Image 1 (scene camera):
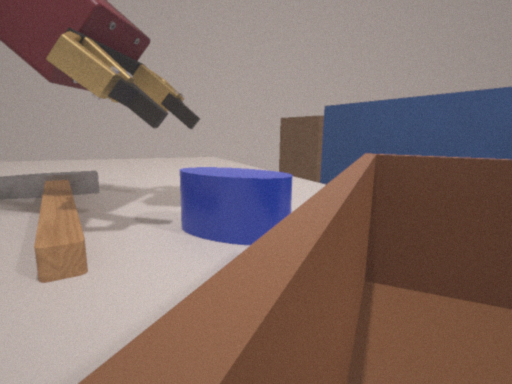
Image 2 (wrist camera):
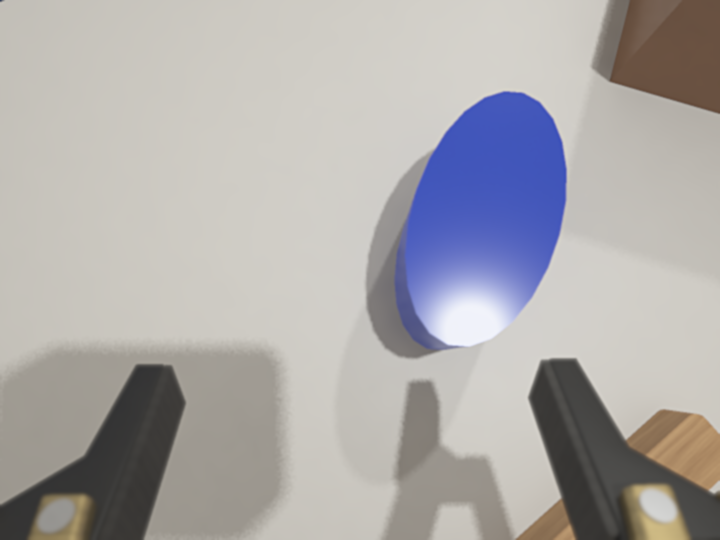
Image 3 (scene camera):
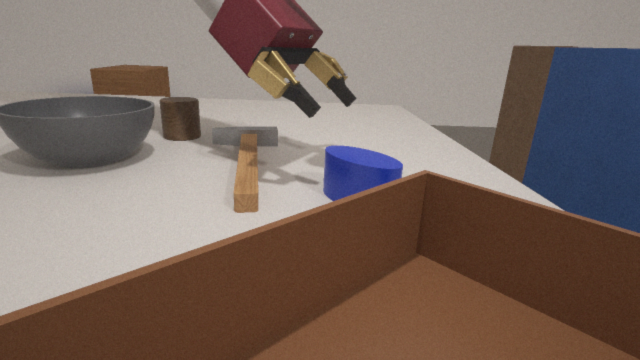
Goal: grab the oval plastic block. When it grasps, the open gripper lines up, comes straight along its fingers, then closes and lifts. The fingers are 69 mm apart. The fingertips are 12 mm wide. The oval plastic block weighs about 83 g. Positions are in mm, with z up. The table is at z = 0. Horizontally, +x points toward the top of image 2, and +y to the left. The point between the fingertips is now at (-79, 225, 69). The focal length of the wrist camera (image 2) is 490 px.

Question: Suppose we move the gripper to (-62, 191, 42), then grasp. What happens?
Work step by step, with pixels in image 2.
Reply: Open fingertips: (357, 313) and (625, 309)
Their height above the table: 42 mm
Way in: clear.
The fingers overlap it by 2 mm from their tips.
They meet a corner or a slope.
That's too steep for friction to hold.
Answer: It slips out as the fingers close.

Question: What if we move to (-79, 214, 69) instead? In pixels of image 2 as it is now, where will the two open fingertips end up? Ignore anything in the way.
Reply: (237, 383) and (590, 378)

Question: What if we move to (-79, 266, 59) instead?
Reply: (2, 381) and (326, 377)

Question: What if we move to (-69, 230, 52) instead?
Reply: (188, 334) and (485, 330)
